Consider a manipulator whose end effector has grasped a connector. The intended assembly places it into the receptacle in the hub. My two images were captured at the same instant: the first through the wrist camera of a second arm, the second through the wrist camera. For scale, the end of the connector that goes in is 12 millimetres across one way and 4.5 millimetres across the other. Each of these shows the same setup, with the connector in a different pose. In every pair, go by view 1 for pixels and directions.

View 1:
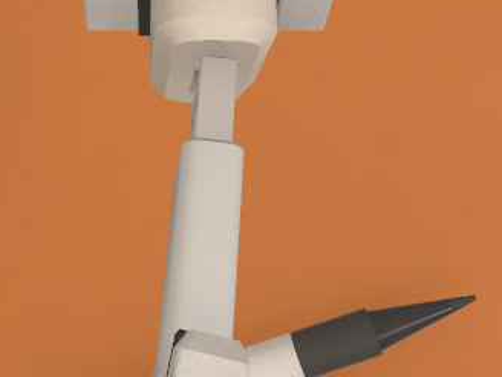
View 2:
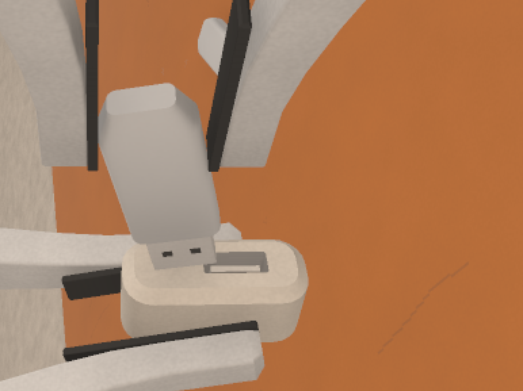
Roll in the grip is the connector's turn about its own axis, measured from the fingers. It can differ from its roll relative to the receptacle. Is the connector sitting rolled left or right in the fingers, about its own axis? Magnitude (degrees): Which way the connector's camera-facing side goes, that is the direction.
Left, 0.7°
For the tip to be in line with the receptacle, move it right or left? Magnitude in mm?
Left, 0.7 mm
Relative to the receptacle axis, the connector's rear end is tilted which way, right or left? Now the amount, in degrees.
Left, 5.0°

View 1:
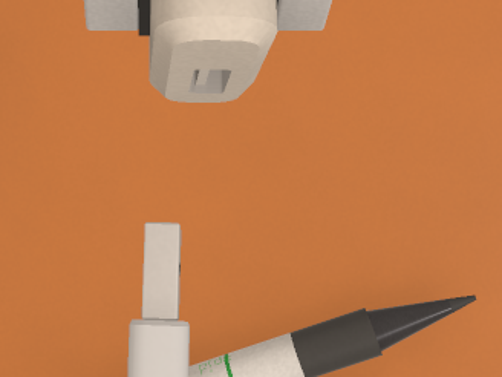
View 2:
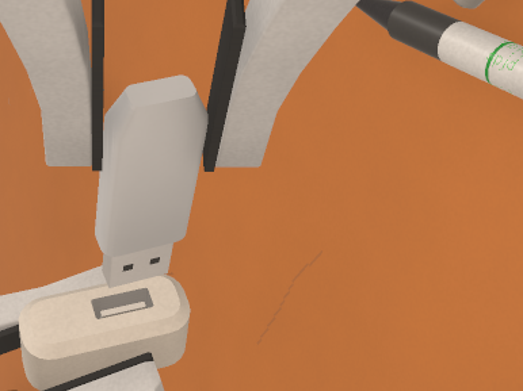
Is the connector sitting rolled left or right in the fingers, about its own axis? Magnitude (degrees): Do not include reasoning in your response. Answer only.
Left, 18.7°
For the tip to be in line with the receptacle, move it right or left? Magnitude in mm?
Right, 6.3 mm
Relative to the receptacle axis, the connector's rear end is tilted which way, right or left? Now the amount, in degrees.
Left, 2.0°

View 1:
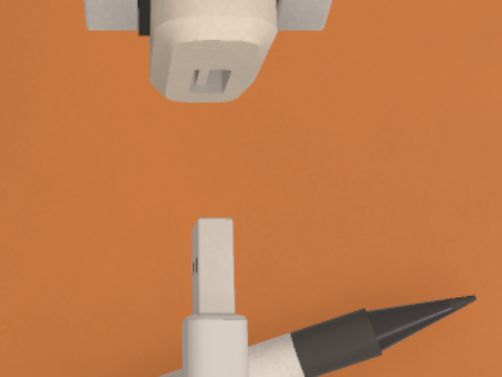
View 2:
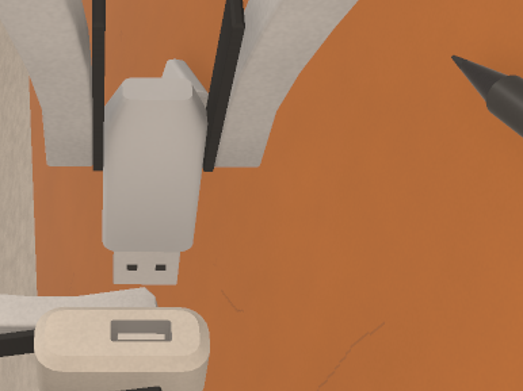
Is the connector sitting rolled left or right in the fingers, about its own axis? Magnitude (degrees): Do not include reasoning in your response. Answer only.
0.0°
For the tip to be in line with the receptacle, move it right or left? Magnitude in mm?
0.0 mm
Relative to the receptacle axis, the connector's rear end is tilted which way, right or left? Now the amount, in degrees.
0.0°

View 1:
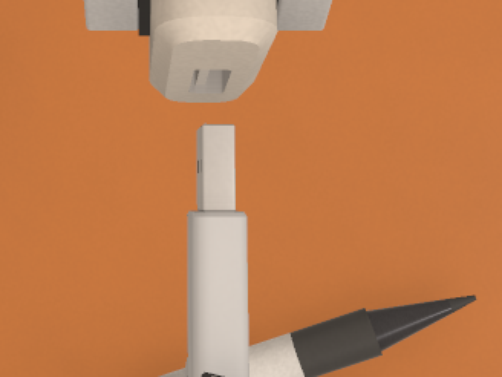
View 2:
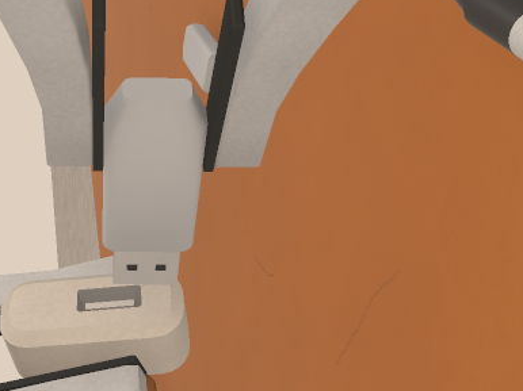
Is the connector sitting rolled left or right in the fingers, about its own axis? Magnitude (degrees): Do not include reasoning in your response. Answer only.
0.0°
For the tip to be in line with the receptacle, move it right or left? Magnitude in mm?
Left, 0.7 mm
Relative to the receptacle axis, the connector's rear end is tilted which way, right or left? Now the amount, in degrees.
Left, 0.4°

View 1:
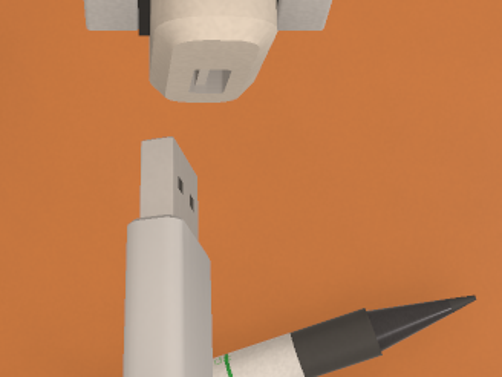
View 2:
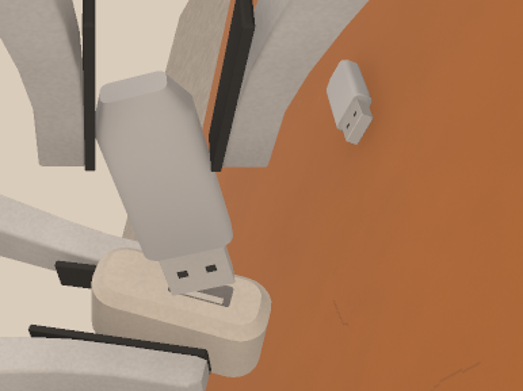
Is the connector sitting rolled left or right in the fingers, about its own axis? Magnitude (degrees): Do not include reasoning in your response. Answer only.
Left, 1.0°
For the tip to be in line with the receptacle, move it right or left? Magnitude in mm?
Right, 5.5 mm
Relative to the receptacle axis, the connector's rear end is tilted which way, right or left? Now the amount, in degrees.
Right, 0.1°
